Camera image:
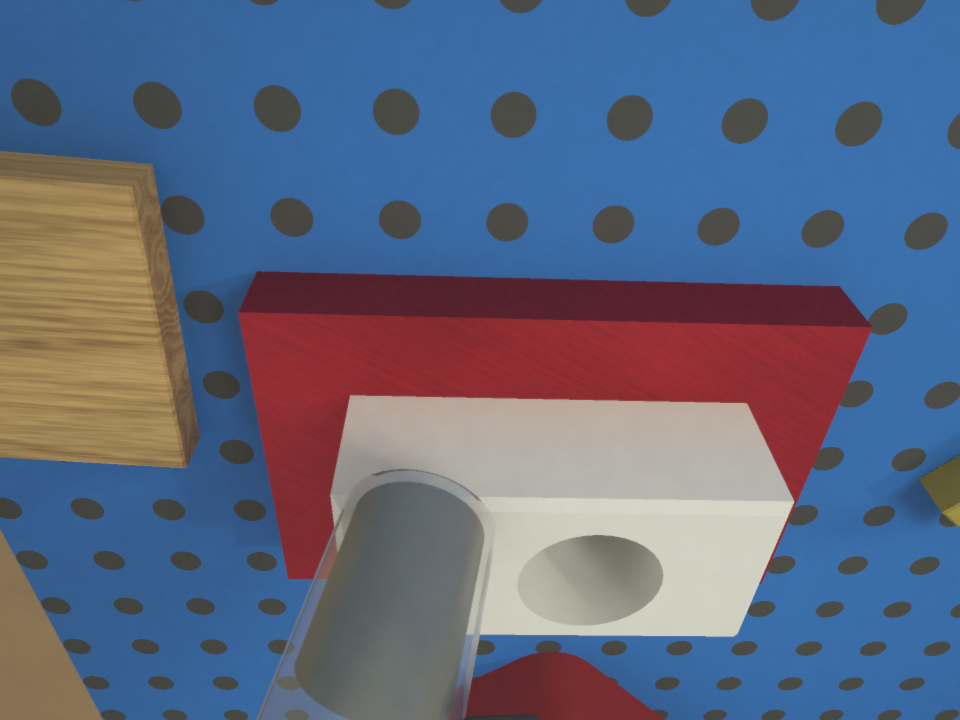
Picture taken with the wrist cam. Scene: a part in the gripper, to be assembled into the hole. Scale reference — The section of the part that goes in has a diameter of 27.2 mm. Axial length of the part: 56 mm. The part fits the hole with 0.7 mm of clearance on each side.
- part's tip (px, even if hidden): (421, 520)
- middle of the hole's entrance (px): (590, 583)
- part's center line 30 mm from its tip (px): (374, 681)
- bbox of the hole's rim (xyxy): [517, 535, 663, 625]
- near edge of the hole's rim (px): (591, 535)
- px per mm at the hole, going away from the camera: 3.2
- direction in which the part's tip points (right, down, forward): [0.16, -0.59, 0.79]
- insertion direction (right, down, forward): [-0.02, -0.60, 0.80]
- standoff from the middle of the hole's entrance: 2.3 mm
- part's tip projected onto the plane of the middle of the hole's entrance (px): (421, 510)
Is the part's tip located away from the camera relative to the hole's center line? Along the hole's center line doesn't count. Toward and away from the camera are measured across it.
no
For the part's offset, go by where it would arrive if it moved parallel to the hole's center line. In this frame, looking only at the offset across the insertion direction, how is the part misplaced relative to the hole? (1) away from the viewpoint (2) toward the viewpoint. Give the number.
2
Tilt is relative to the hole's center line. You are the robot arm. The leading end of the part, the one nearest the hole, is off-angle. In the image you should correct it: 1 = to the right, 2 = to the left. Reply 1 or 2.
2
